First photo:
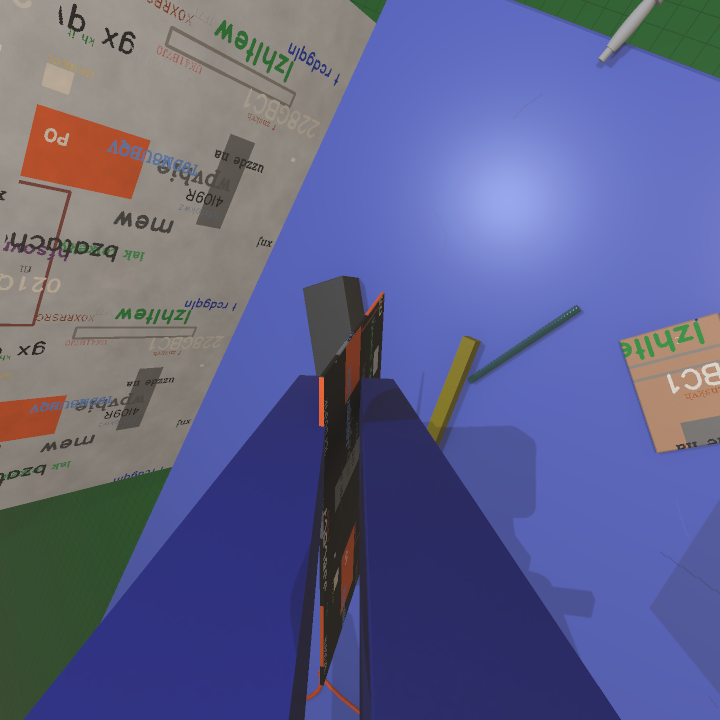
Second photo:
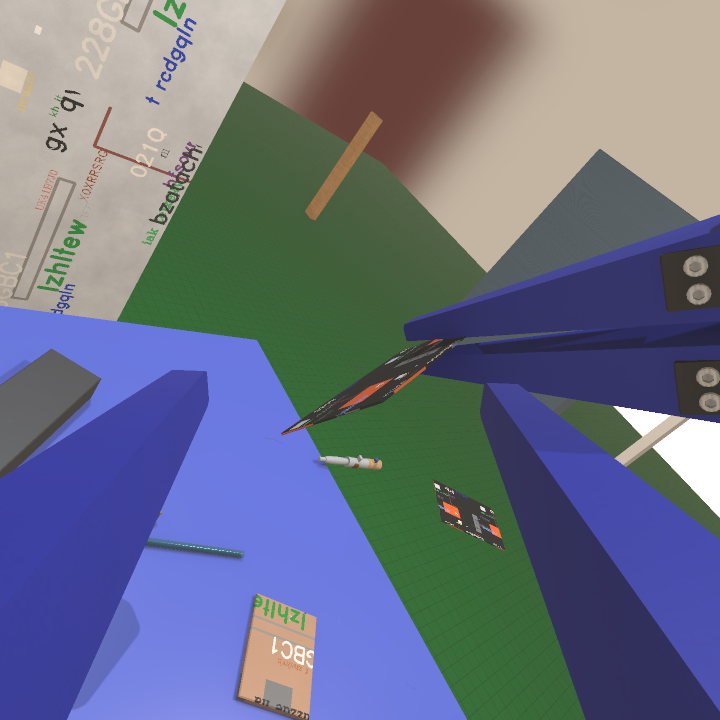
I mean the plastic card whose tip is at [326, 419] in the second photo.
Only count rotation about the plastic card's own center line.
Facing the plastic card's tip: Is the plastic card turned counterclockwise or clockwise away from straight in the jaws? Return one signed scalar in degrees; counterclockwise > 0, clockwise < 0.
14
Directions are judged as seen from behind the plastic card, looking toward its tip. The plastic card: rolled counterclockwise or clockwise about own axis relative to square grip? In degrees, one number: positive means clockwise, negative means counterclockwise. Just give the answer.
14
